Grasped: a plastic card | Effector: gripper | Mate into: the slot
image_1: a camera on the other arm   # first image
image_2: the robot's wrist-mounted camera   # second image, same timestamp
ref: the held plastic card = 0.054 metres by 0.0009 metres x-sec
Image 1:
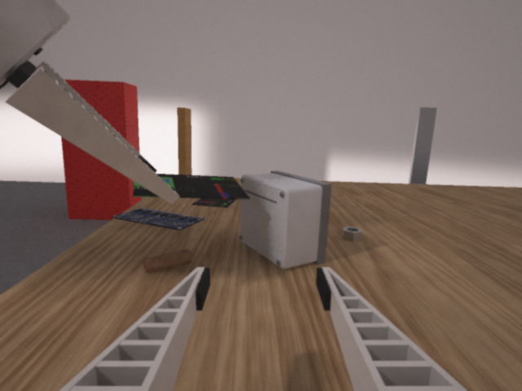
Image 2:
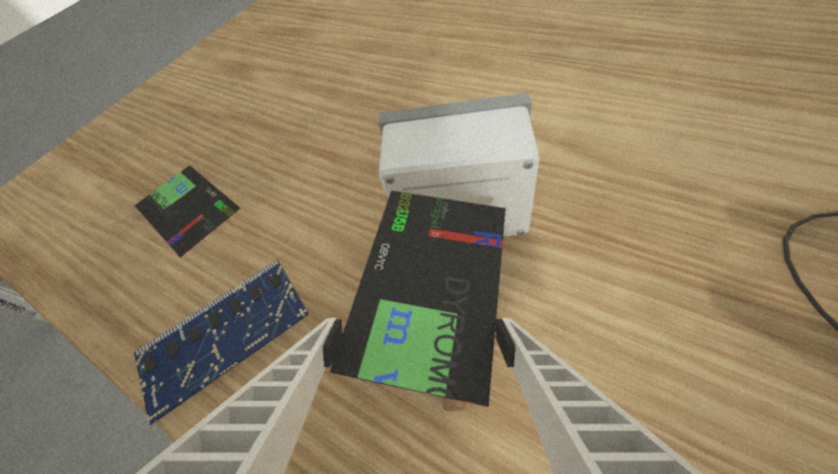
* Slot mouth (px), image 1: (259, 196)
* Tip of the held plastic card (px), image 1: (241, 187)
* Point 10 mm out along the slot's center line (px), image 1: (249, 197)
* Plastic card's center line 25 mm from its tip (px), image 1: (212, 186)
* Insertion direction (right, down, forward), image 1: [0.85, -0.08, 0.52]
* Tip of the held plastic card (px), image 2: (447, 199)
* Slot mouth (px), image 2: (454, 184)
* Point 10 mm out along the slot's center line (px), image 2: (455, 199)
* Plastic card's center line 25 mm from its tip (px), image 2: (438, 242)
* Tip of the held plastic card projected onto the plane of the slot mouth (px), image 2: (446, 173)
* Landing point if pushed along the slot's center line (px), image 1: (257, 185)

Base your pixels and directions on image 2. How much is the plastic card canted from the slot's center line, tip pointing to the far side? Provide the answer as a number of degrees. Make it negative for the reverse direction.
3

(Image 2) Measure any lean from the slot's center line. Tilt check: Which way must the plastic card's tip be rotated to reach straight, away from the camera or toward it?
The tip must be rotated 3° toward the camera.

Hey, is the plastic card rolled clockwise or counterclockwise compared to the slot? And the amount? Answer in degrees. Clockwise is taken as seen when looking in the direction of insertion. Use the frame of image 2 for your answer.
9° clockwise

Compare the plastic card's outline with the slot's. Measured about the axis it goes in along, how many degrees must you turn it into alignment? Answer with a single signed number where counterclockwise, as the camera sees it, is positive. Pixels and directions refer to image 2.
+9 degrees

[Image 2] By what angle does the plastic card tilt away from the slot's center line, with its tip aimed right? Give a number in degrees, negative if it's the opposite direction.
11

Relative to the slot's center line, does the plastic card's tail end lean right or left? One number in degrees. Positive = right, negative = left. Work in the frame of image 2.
-11

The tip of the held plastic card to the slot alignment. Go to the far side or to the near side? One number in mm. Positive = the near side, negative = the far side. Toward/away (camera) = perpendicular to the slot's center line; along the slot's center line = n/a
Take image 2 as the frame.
-8.4
